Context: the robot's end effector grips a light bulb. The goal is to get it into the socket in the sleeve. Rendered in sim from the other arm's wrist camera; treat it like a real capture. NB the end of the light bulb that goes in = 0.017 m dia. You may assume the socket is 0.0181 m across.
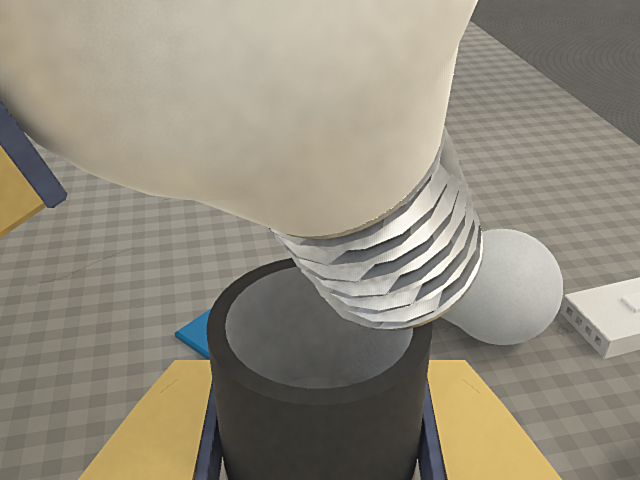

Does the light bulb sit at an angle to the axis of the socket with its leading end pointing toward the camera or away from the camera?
away

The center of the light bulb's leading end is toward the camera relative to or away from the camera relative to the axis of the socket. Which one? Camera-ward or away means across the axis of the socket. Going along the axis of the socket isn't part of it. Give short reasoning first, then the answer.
Leading end at (401, 257), socket at (319, 319)
Gap along the axis ≈ 4.3 mm
Pushed straight in, it lands at (398, 292)
Its miss has a component of 30.7 px away from the camera
Scale that way ≈ 6.4 px/mm
Offset = 30.7 / 6.4 = 4.8 mm
=> away

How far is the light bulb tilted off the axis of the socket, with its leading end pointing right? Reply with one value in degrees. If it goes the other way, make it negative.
21
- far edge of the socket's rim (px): (325, 265)
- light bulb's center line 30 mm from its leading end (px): (261, 14)
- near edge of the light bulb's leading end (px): (413, 325)
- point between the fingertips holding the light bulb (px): (255, 35)
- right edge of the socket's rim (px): (413, 323)
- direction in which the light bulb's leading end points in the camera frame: [0.39, 0.54, 0.75]
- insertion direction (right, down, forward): [0.00, 0.83, 0.55]
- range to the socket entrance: 6.3 cm
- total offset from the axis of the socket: 9.1 mm
